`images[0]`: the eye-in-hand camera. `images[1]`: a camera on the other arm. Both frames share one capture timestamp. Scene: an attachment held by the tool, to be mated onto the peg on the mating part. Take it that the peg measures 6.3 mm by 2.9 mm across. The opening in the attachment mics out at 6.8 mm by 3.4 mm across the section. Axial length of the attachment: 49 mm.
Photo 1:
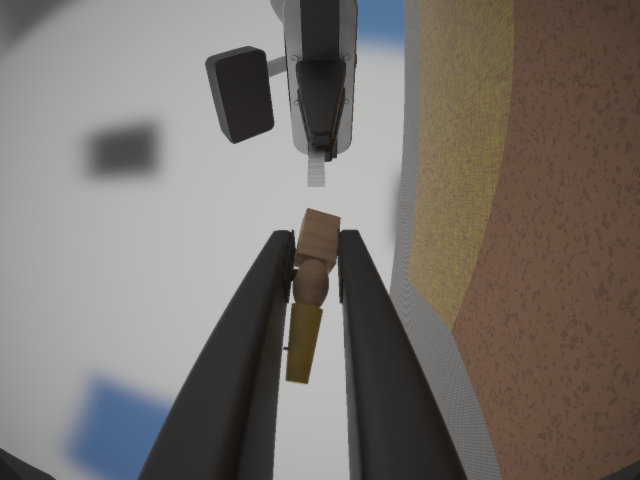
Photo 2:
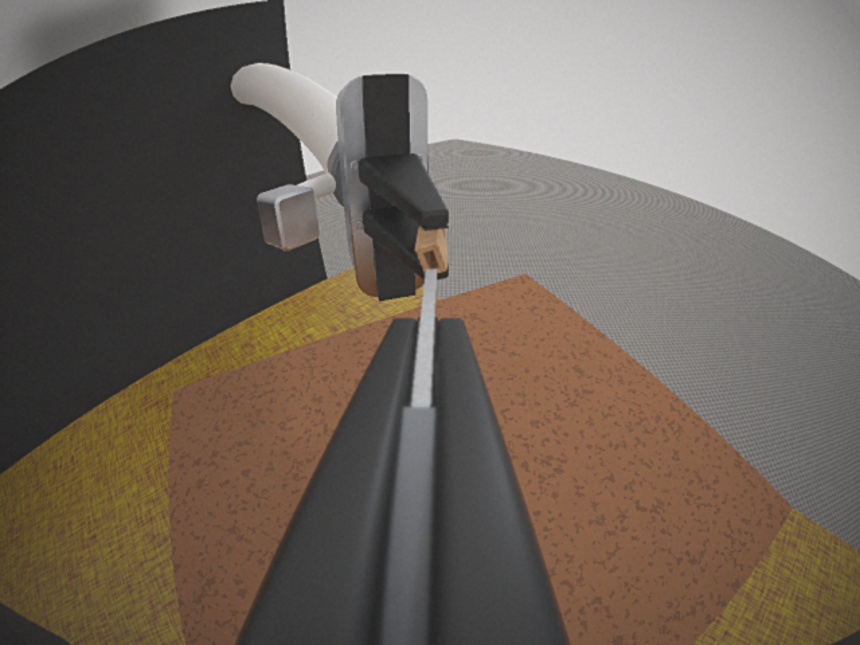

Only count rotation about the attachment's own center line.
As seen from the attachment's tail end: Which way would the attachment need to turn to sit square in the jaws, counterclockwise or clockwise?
Counterclockwise
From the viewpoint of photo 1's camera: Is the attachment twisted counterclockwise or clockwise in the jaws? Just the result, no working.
Clockwise
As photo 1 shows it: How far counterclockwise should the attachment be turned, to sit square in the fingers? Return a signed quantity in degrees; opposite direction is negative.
18
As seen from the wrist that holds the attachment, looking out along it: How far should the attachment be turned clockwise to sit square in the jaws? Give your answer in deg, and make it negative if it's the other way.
-18
